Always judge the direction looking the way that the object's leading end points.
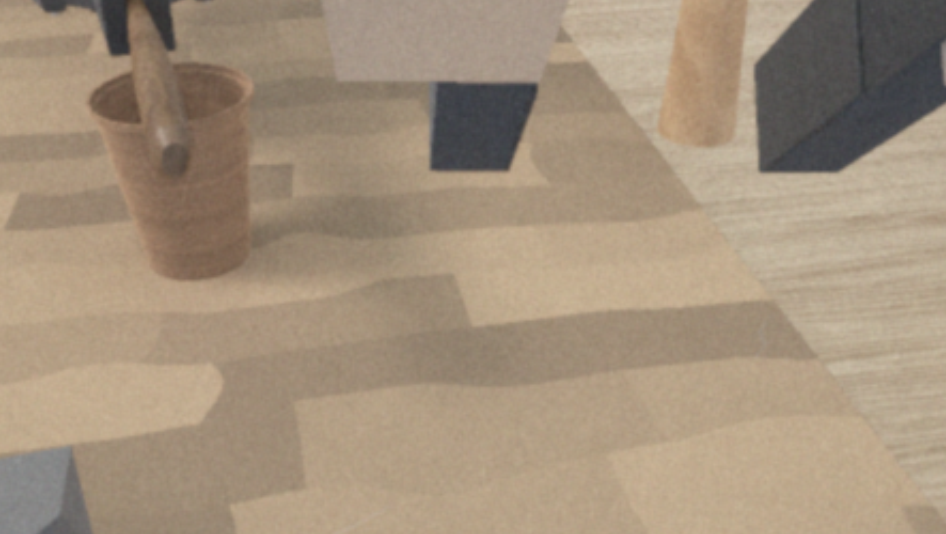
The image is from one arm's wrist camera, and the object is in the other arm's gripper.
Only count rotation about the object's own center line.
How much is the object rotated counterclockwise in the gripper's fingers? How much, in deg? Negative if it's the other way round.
11
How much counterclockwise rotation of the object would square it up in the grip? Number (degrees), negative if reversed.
-11
